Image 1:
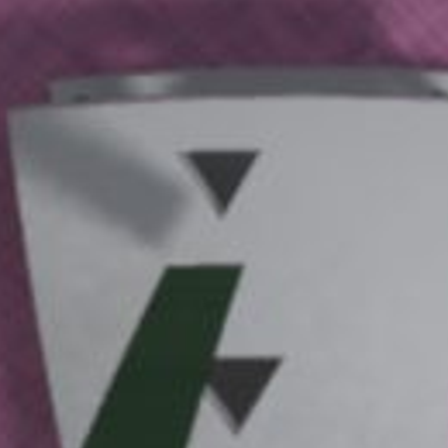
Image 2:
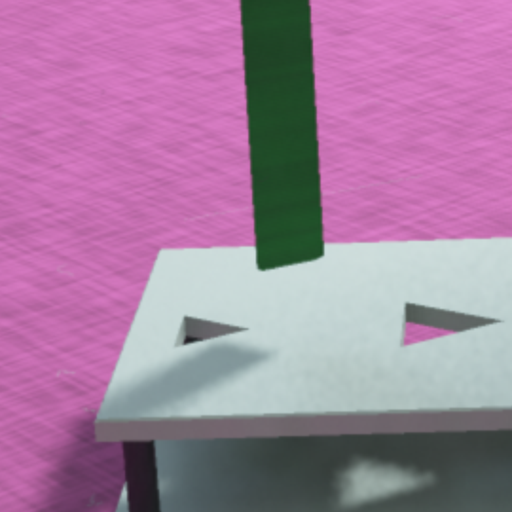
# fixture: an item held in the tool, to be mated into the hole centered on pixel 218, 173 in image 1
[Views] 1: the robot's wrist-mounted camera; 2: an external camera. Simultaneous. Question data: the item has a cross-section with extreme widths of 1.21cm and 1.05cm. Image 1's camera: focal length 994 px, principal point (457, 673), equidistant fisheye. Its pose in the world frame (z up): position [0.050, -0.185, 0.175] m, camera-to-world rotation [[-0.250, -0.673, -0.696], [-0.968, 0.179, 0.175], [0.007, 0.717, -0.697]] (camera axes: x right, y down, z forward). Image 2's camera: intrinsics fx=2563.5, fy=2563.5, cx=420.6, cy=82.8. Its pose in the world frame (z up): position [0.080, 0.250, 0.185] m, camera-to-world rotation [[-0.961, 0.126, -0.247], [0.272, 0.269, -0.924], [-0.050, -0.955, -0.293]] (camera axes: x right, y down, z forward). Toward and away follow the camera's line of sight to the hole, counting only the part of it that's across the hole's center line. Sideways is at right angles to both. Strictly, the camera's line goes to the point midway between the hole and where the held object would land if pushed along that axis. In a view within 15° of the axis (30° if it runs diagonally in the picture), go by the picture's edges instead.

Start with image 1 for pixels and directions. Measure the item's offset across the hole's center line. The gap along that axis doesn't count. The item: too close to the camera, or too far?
Too far
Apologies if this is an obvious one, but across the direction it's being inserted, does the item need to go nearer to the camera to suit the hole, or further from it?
nearer
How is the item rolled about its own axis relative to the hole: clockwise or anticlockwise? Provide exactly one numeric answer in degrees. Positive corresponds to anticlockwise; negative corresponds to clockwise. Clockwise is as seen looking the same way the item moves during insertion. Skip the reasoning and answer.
0
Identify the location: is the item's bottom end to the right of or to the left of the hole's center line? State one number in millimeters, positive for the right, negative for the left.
7.2
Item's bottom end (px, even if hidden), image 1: (207, 283)
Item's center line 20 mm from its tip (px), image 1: (184, 342)
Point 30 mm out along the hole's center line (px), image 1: (173, 242)
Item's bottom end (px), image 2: (282, 261)
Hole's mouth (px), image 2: (202, 330)
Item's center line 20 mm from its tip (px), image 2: (275, 143)
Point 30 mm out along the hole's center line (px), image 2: (188, 158)
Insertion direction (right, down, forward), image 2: [0.05, 0.95, 0.29]
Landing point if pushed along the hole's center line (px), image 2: (286, 328)
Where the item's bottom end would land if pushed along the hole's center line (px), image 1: (222, 254)
